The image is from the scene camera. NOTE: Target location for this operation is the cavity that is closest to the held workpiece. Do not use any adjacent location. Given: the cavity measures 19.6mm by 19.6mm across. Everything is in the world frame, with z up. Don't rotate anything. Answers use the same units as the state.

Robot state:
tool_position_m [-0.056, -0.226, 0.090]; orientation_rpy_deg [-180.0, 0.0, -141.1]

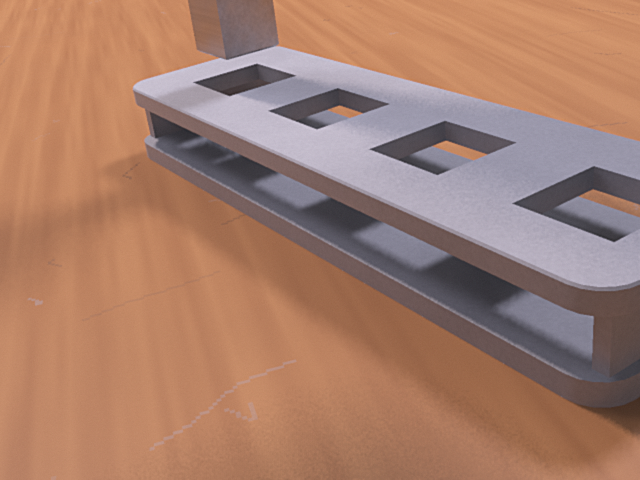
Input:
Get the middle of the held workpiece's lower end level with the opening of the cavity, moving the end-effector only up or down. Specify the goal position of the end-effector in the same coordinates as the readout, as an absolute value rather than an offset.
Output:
[-0.056, -0.226, 0.082]
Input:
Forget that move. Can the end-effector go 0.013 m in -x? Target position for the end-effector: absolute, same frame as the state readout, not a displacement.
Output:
[-0.069, -0.226, 0.090]
